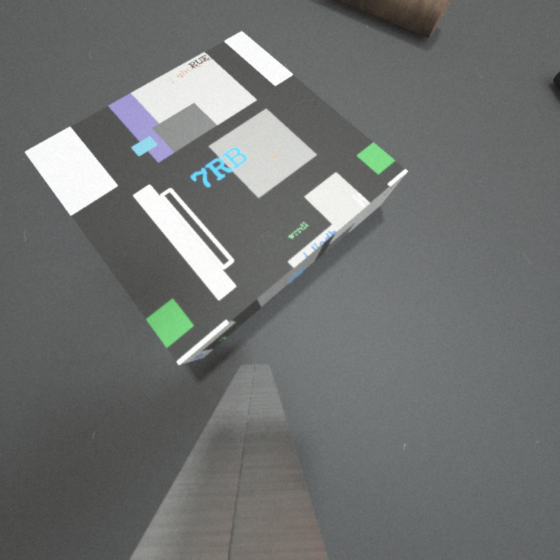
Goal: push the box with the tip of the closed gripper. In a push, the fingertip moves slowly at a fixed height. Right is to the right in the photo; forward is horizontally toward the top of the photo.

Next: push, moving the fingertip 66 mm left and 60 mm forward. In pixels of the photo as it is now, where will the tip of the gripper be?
(135, 248)

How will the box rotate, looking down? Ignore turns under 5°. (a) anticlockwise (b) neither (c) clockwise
c

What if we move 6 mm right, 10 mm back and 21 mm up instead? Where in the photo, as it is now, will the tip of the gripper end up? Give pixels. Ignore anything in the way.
(265, 403)

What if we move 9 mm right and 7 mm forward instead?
(274, 352)
